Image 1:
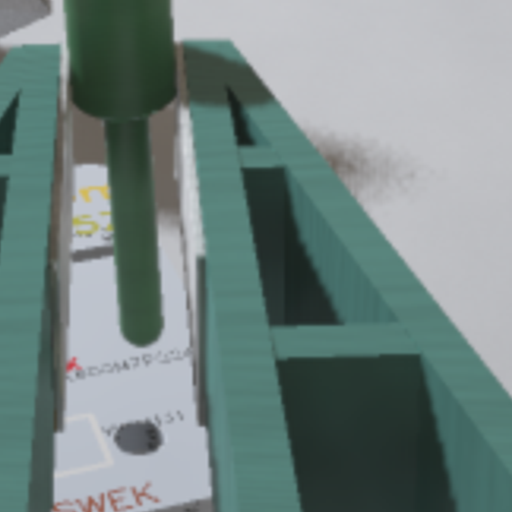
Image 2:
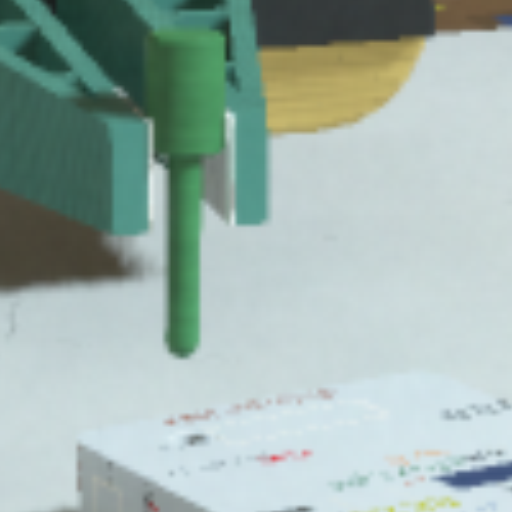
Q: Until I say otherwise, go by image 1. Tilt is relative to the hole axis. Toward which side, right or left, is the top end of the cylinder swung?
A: left

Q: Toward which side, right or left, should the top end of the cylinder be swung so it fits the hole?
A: right

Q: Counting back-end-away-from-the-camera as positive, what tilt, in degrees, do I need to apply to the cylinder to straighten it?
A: 2 degrees

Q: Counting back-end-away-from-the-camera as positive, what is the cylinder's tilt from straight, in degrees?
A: -2 degrees
